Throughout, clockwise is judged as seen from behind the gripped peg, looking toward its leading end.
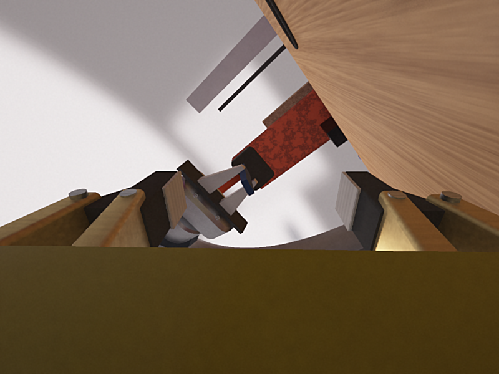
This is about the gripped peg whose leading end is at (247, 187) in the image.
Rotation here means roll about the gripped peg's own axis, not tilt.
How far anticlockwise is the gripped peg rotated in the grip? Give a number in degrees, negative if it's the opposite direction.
12
